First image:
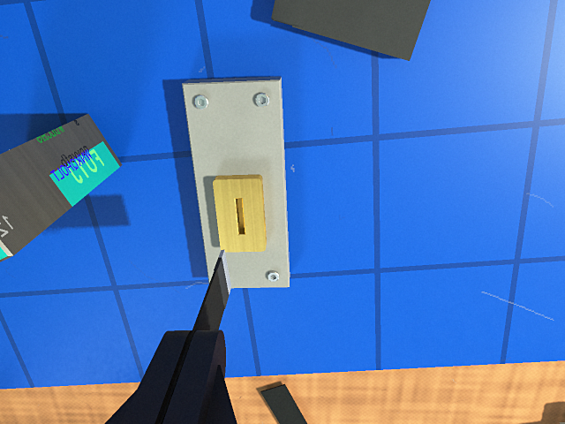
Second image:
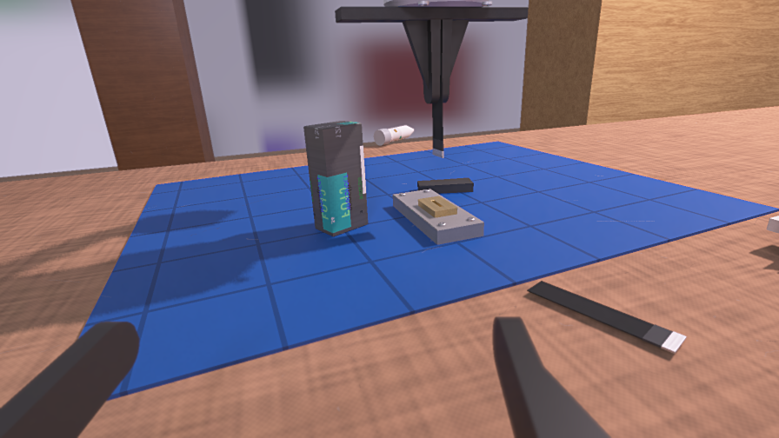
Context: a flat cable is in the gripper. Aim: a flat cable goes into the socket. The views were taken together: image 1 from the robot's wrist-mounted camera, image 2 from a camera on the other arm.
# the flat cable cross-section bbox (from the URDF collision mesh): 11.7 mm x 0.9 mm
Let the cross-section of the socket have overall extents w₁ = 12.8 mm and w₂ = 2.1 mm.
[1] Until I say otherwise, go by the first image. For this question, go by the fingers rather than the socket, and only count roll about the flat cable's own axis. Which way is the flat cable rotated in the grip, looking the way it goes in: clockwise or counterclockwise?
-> counterclockwise
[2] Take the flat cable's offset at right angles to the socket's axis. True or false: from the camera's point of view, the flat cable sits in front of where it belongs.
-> False
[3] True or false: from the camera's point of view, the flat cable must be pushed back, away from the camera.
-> False
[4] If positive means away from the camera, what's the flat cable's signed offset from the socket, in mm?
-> +1.4 mm
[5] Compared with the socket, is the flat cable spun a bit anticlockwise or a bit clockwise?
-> anticlockwise
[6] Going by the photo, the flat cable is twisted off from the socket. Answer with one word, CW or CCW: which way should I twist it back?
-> CW
